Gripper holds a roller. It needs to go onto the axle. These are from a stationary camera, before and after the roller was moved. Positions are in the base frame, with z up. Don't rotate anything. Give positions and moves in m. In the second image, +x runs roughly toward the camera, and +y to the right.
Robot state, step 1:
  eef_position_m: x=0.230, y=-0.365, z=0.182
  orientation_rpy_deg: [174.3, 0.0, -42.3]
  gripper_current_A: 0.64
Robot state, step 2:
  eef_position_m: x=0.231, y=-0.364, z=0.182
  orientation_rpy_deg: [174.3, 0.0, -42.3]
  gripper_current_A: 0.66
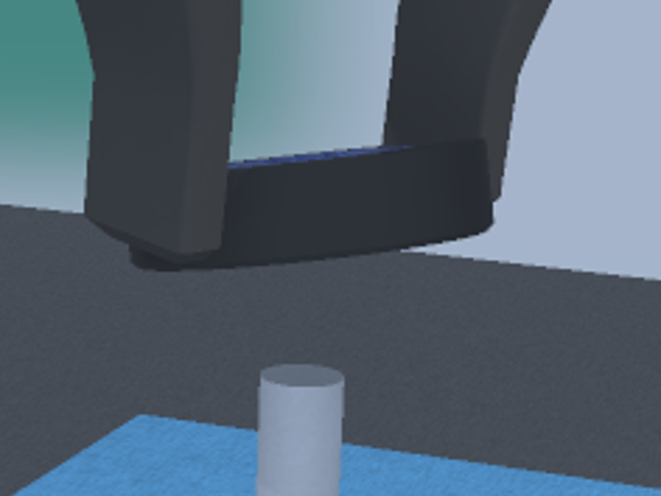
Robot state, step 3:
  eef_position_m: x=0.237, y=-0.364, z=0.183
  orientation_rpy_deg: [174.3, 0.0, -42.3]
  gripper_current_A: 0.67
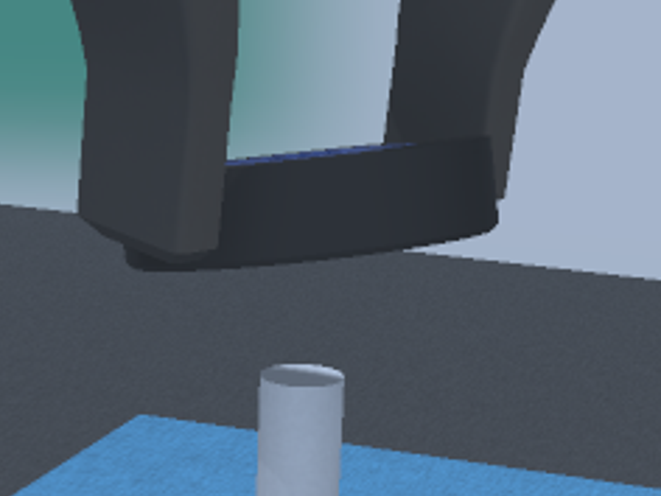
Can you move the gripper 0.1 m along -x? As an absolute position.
x=0.137, y=-0.364, z=0.183
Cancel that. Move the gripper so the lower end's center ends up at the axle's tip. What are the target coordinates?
x=0.241, y=-0.365, z=0.168
